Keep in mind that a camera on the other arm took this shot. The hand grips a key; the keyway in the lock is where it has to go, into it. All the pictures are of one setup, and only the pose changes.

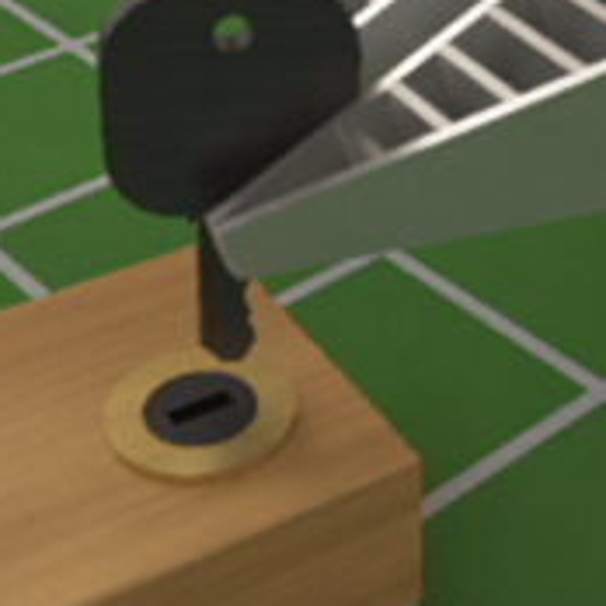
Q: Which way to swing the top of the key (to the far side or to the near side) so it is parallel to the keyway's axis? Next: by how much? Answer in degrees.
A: 0 degrees
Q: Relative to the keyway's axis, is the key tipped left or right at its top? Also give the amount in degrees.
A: right, 3 degrees
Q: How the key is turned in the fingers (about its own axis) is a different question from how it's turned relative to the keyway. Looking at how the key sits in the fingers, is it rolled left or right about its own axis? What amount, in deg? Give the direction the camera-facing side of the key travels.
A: left, 17 degrees
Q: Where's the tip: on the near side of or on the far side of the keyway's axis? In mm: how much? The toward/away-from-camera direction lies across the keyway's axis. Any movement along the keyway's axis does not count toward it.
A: far side, 1.9 mm
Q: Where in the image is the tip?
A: (231, 355)
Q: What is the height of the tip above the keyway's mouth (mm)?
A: 5.8 mm

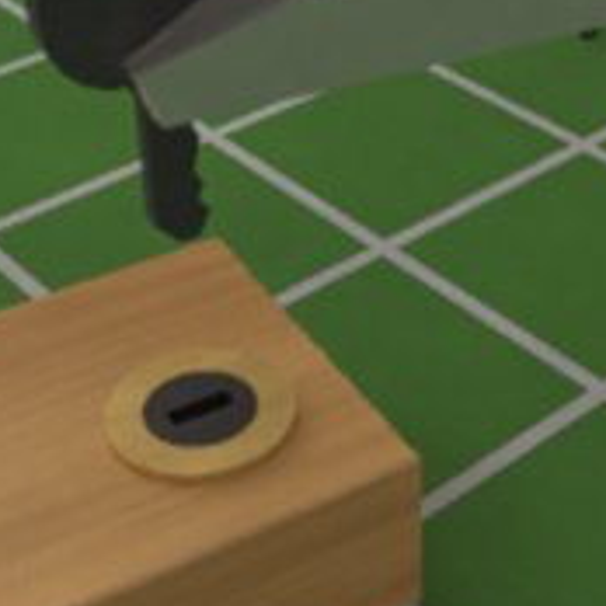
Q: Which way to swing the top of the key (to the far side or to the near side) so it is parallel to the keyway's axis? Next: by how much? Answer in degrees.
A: 0 degrees
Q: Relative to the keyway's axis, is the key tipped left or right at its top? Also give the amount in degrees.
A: 0 degrees
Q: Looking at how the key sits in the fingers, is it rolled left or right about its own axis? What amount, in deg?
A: 0 degrees
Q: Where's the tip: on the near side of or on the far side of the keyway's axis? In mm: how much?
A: 0.0 mm
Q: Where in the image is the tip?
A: (185, 234)
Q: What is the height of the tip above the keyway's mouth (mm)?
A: 24.7 mm

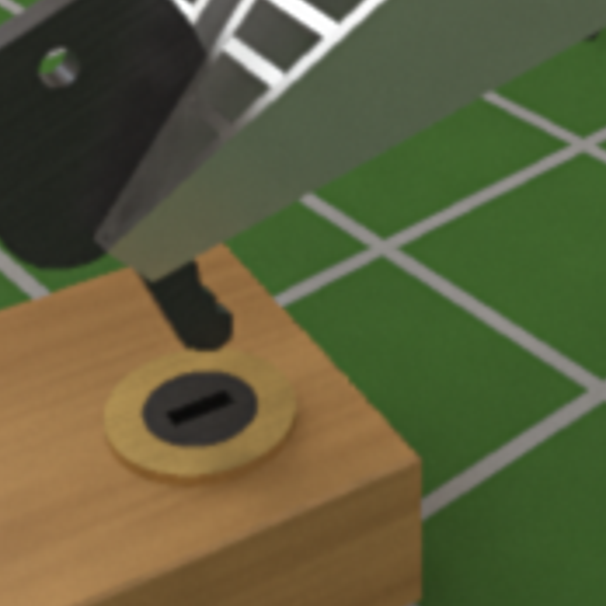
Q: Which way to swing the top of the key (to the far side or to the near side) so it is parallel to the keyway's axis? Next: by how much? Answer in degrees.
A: far side, 7 degrees
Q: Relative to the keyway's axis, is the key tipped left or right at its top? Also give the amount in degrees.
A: left, 19 degrees
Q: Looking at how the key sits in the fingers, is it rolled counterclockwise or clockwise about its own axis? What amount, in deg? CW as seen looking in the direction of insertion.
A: 0 degrees
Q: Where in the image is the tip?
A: (218, 340)
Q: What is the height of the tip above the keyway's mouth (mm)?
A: 9.7 mm

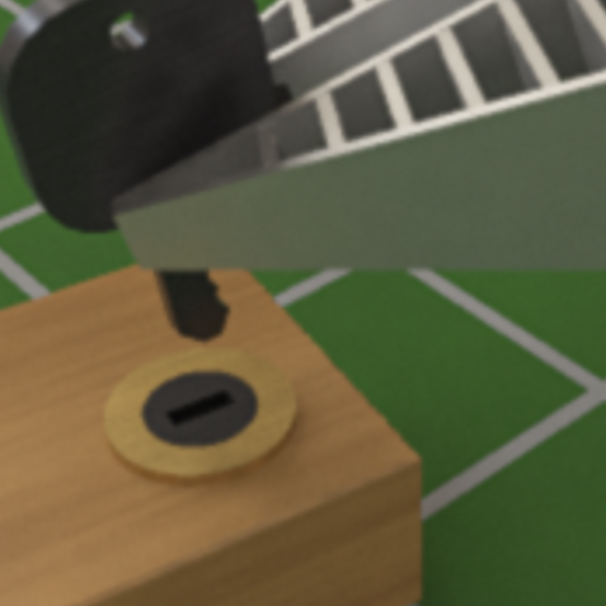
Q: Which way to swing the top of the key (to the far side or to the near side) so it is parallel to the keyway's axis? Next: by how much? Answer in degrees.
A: far side, 6 degrees
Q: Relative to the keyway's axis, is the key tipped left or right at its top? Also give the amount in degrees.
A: left, 8 degrees
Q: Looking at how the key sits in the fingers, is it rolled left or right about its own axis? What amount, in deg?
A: right, 23 degrees
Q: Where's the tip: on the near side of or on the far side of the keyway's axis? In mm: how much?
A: far side, 0.7 mm
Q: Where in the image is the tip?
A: (208, 332)
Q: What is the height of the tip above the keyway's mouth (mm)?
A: 10.4 mm

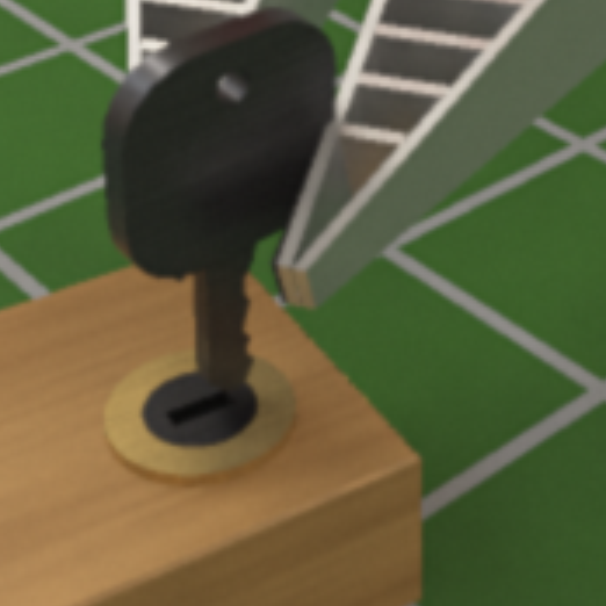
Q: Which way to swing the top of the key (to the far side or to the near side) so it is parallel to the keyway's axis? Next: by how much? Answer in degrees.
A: far side, 5 degrees
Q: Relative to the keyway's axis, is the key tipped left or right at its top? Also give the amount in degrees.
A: right, 2 degrees
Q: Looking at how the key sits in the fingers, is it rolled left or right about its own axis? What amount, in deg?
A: left, 30 degrees
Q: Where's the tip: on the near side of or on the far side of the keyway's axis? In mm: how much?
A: far side, 2.0 mm
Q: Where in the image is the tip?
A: (229, 382)
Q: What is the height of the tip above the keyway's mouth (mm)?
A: 1.8 mm

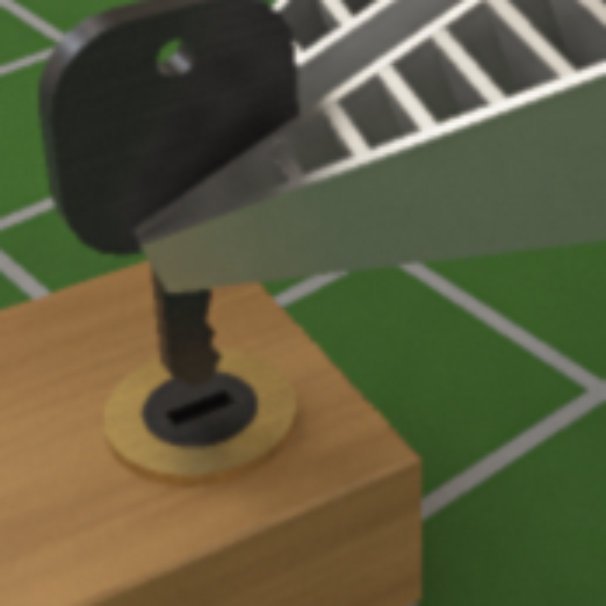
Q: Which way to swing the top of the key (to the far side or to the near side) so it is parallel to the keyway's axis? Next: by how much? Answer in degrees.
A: 0 degrees
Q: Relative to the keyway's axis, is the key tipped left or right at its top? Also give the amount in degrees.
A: 0 degrees
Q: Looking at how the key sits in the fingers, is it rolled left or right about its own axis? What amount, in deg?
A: right, 11 degrees
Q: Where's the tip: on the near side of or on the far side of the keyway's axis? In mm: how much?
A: far side, 0.1 mm
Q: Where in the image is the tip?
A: (197, 378)
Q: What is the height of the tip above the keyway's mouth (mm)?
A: 4.4 mm

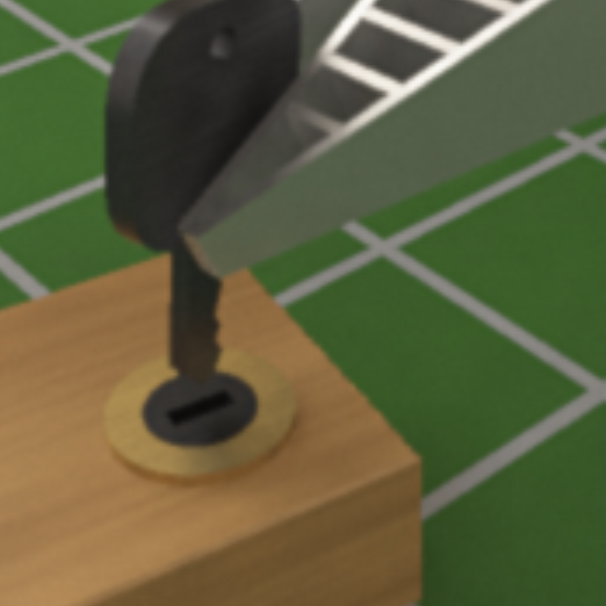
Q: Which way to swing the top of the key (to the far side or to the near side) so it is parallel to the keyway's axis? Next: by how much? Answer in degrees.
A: near side, 3 degrees
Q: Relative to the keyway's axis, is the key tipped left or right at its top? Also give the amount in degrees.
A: right, 6 degrees
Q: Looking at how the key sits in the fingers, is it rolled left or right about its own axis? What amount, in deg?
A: right, 10 degrees
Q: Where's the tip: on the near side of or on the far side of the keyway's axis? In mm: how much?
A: near side, 0.1 mm
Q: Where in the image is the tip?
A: (198, 377)
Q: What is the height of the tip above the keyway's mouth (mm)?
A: 4.7 mm

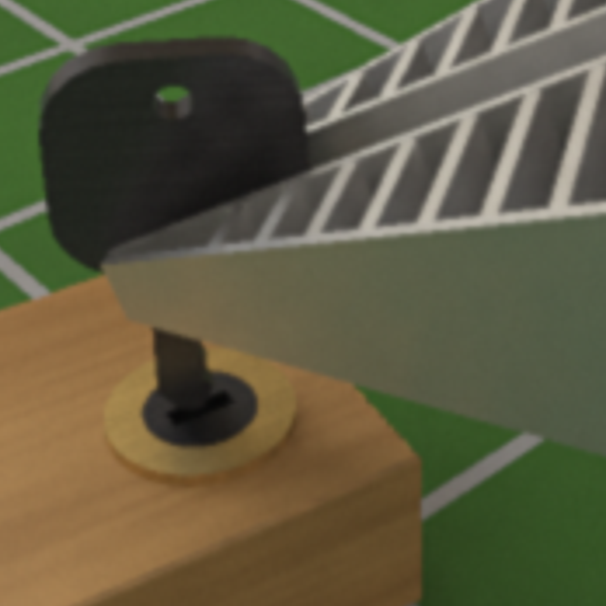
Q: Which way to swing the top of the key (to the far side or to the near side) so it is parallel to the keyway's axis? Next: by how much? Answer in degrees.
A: far side, 3 degrees
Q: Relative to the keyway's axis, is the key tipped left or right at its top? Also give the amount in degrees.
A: right, 1 degree
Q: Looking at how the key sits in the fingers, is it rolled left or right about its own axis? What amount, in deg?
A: right, 24 degrees
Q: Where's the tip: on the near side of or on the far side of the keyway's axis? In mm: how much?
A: far side, 1.1 mm
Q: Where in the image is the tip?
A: (190, 401)
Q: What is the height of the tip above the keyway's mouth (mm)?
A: 0.2 mm
